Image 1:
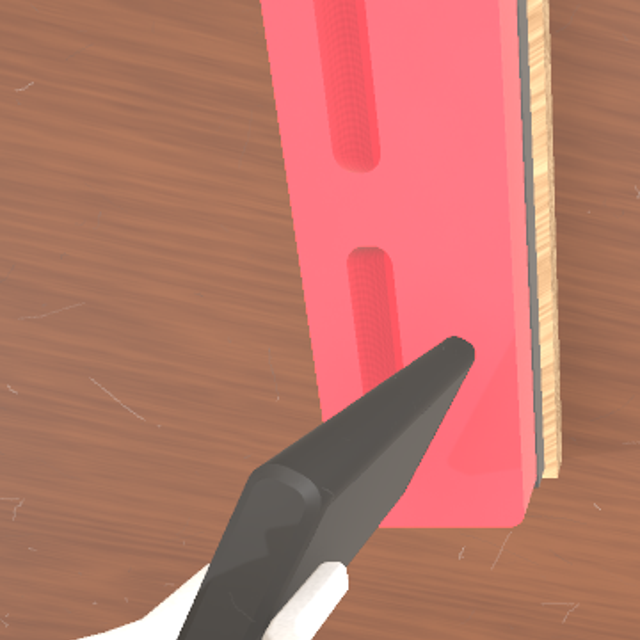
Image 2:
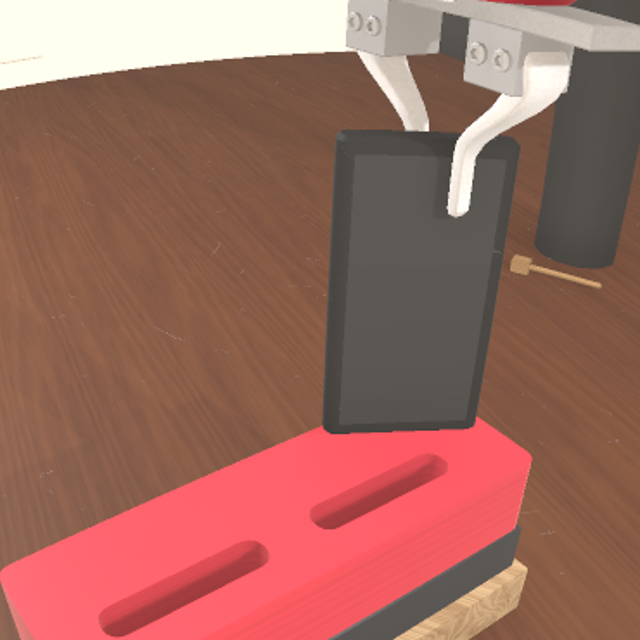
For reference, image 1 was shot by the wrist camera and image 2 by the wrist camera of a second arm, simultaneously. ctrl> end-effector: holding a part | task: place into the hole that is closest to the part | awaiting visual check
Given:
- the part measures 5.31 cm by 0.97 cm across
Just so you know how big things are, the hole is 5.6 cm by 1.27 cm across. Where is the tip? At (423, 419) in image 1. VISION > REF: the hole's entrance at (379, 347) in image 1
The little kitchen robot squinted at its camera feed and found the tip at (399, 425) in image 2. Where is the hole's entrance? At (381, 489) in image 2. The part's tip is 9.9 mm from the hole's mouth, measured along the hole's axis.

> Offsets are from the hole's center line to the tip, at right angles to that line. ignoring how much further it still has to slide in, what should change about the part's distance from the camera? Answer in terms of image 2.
make it closer

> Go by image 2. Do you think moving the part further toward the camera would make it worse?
No

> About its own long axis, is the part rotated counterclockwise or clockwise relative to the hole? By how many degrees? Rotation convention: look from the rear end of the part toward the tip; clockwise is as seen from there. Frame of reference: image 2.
31° clockwise

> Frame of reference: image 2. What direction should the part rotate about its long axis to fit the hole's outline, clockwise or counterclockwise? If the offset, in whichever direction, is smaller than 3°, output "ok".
Counterclockwise

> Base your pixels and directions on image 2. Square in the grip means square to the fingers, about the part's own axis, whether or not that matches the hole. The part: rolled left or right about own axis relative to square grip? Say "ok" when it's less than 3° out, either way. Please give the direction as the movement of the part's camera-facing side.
Left
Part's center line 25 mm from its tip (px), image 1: (395, 448)
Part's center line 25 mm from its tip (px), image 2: (406, 363)
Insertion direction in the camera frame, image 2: [-0.06, 0.74, 0.67]
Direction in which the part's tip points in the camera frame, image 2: [-0.06, 0.74, 0.67]
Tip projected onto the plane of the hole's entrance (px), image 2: (396, 448)
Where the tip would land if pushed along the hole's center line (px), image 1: (433, 410)
